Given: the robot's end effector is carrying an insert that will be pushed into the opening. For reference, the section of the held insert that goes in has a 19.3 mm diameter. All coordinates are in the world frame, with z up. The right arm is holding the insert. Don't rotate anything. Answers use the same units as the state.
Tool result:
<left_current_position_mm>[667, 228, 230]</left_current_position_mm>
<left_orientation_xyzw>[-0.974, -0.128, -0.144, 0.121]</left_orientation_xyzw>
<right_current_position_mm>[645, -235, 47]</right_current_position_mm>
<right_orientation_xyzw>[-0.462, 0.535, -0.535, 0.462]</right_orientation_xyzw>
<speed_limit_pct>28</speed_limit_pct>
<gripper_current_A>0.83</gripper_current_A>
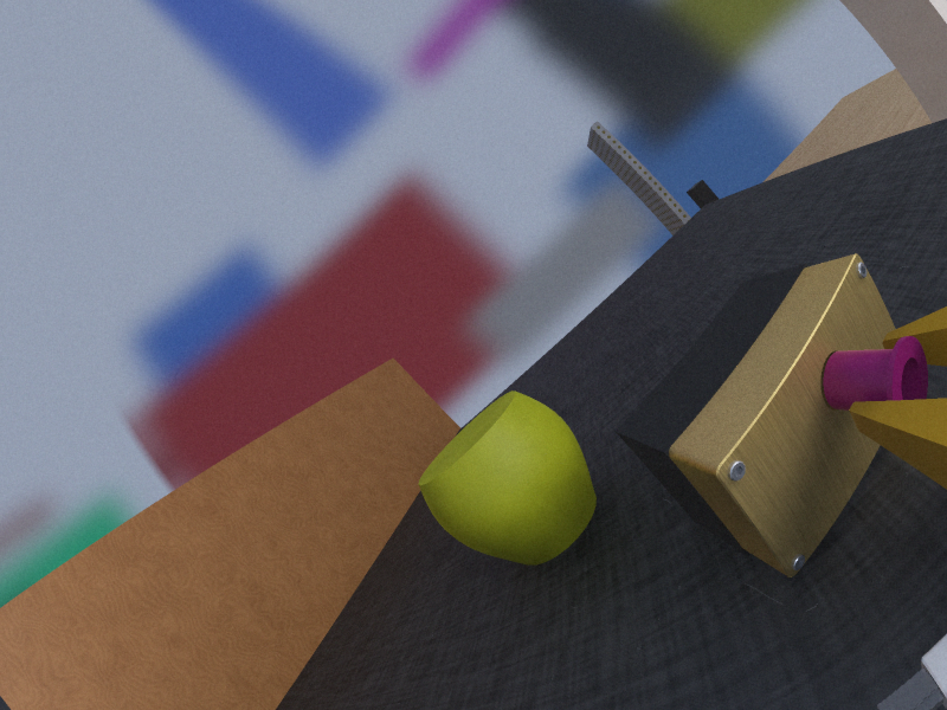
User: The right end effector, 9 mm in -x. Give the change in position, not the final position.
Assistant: [-9, 0, 0]
